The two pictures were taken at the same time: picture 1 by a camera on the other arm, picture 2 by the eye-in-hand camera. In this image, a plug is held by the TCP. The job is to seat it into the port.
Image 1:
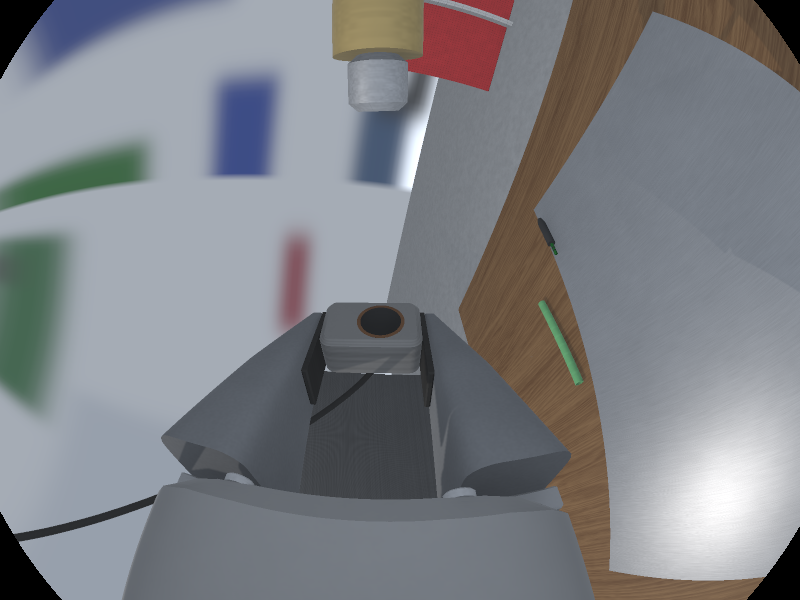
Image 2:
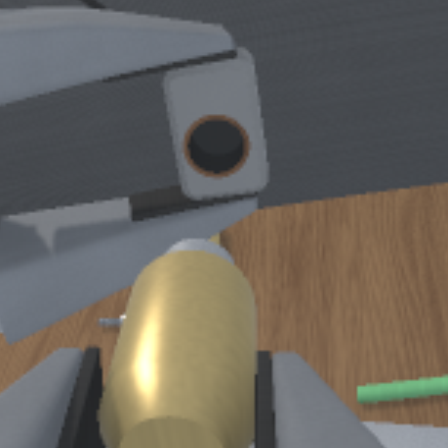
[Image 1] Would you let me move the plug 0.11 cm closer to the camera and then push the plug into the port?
No. That move goes the wrong way. Move the plug 0.11 cm farther from the camera. Then guide it straight in.
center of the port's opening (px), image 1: [380, 320]
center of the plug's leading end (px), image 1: [378, 110]
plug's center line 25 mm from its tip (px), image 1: [377, 14]
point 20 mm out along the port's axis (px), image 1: [379, 272]
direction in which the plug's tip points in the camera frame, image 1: [-0.01, 0.78, 0.62]
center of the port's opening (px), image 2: [216, 146]
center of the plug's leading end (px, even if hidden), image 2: [197, 269]
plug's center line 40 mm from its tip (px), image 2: [179, 400]
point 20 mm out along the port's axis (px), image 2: [213, 174]
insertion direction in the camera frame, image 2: [-0.05, -0.49, 0.87]
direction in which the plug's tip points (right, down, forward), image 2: [-0.03, -0.47, 0.88]
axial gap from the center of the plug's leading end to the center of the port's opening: 6.67 cm
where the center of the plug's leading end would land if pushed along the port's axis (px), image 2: [211, 146]
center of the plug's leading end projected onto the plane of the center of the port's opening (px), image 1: [380, 322]
